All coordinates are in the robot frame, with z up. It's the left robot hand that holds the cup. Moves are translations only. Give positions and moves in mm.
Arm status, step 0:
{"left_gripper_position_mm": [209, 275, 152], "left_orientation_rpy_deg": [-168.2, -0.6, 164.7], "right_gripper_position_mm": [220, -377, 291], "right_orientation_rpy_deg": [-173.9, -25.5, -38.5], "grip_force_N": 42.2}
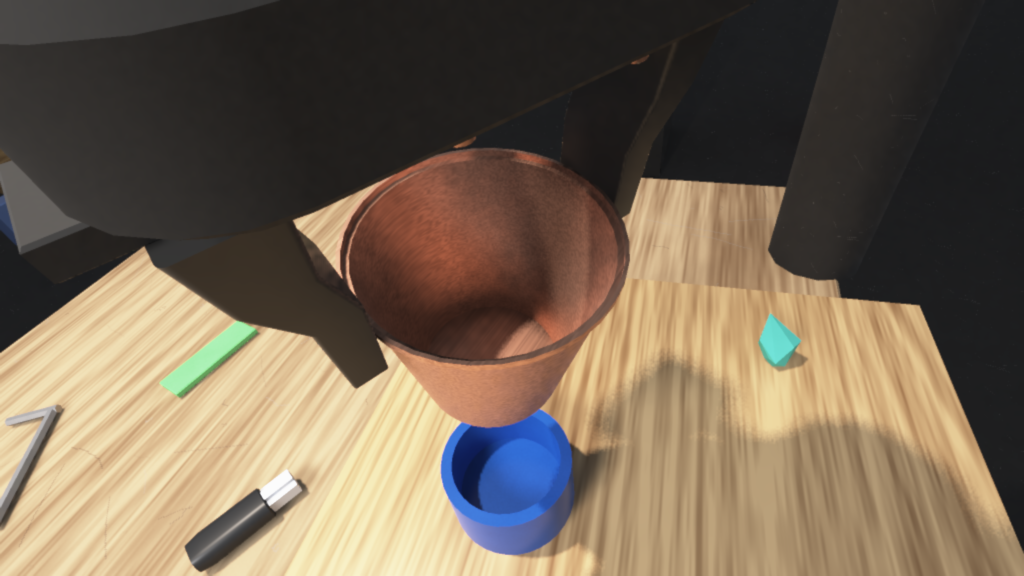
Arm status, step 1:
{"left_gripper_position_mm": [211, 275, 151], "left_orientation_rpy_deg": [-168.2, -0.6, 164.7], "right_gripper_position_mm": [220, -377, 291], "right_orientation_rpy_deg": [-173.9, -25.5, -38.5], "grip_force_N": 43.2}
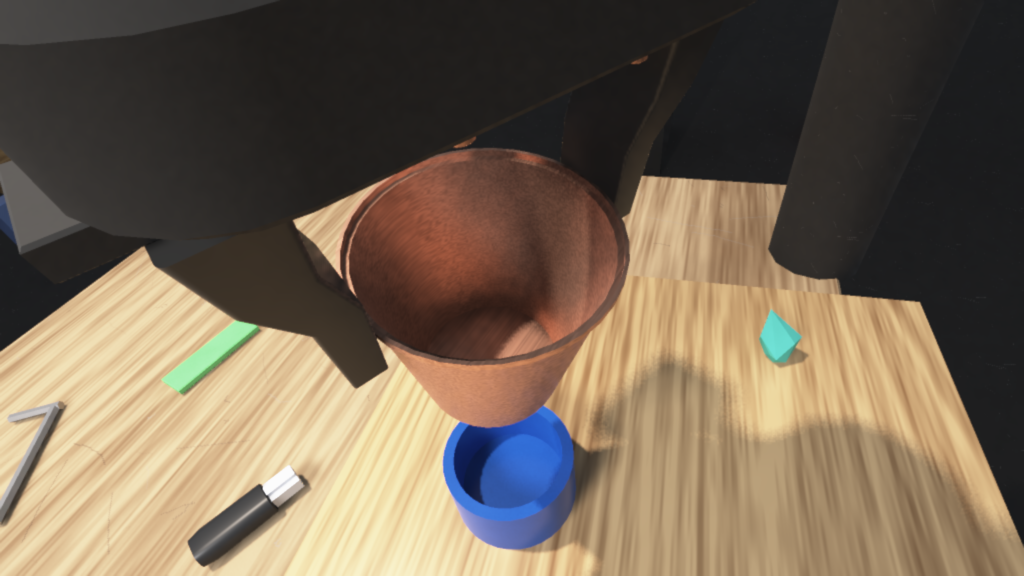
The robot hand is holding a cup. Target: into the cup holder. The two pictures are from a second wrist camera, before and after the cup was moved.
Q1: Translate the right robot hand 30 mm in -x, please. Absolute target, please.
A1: [190, -377, 291]

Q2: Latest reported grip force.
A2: 43.2 N

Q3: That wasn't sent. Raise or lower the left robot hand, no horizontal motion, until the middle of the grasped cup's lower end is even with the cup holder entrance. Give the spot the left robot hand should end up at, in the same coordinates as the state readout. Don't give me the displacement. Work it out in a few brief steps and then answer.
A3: Now at [211, 275, 151]
Move by [0, 0, -70]
x: 211 + 0 = 211
y: 275 + 0 = 275
z: 151 - 70 = 81
Final answer: [211, 275, 81]
